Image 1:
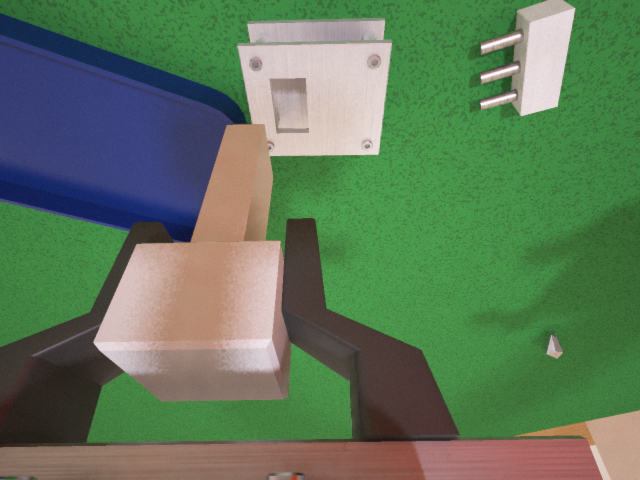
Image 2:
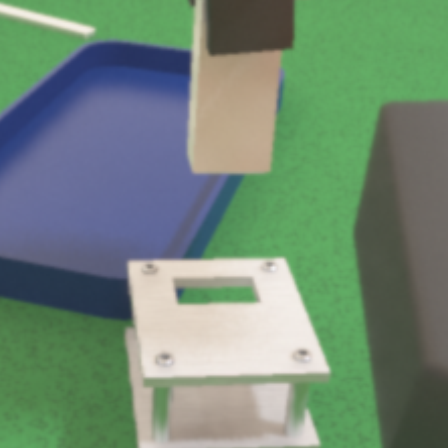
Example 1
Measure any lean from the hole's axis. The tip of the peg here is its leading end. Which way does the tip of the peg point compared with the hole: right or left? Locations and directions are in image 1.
Left
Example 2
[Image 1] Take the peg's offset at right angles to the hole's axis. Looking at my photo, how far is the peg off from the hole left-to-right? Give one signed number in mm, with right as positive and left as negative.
-9.9 mm
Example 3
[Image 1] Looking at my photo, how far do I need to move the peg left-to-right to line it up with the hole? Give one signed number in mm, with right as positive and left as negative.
+9.9 mm
